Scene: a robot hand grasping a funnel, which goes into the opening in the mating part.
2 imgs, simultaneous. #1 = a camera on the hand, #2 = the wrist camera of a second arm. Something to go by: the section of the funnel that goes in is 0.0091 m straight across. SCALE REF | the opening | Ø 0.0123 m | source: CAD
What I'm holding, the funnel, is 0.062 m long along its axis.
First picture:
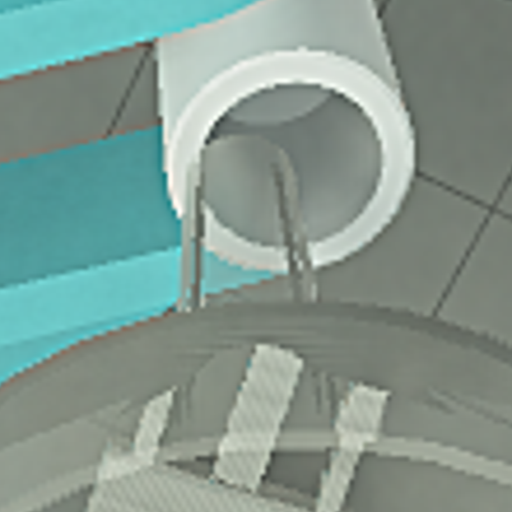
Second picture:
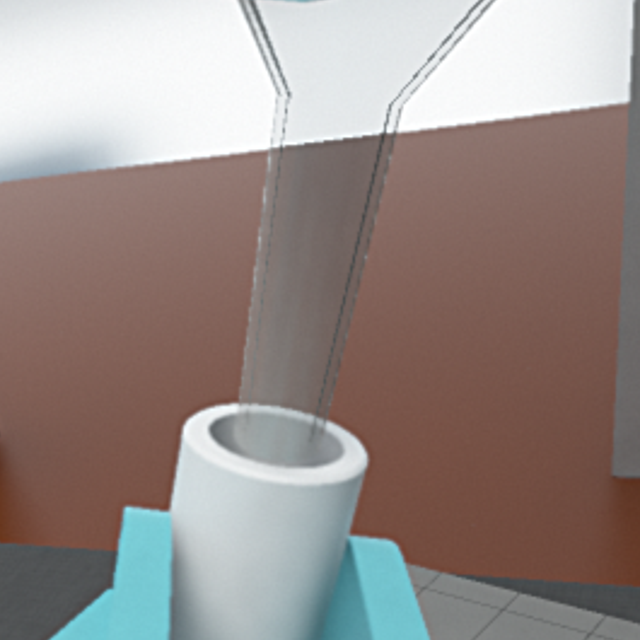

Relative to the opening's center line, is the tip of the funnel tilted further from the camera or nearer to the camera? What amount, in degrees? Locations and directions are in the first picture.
2 deg further
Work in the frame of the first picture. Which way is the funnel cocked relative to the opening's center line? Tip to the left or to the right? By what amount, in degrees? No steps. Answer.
2 deg right
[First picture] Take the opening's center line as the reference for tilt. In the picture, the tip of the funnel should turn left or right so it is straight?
left
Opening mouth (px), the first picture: (290, 167)
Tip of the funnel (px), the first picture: (239, 184)
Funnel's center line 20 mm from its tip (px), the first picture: (249, 334)
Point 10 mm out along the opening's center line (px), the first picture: (304, 239)
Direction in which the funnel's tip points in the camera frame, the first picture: [0.08, -0.56, 0.82]
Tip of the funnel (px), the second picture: (277, 442)
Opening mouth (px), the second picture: (275, 438)
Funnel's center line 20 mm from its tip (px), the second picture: (320, 205)
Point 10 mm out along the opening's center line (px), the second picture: (298, 330)
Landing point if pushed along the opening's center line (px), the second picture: (274, 454)
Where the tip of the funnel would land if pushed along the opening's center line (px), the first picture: (238, 176)
